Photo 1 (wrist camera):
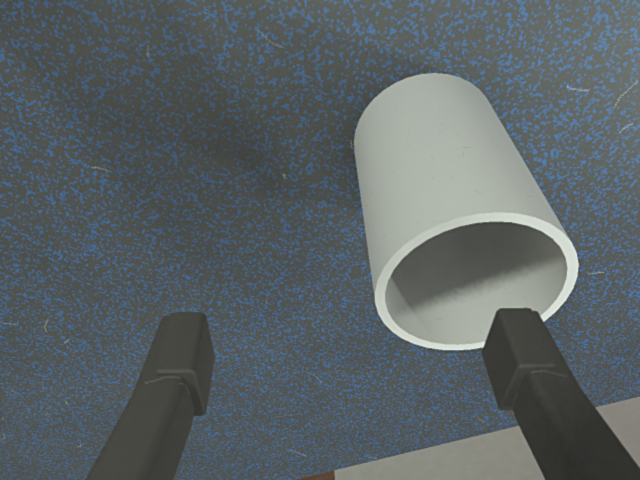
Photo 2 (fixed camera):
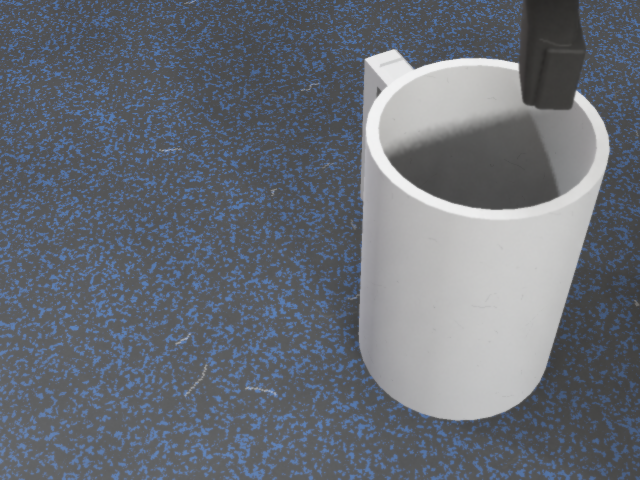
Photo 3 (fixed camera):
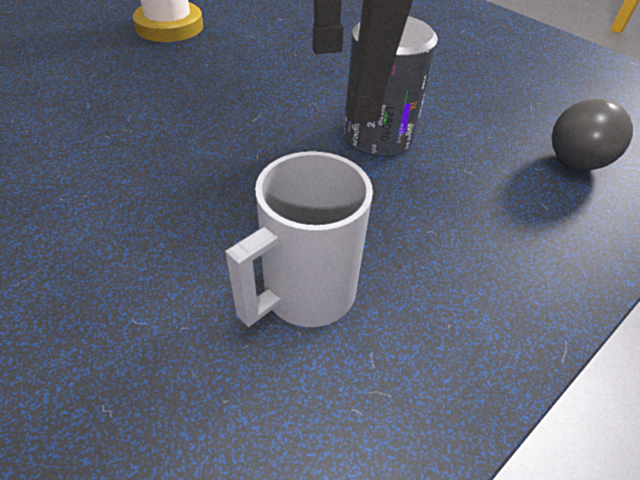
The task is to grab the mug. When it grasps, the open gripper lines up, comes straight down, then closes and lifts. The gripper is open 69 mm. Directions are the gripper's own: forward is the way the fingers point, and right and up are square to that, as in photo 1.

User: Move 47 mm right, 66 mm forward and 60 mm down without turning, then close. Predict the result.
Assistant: It's held firmly, and lifts cleanly.
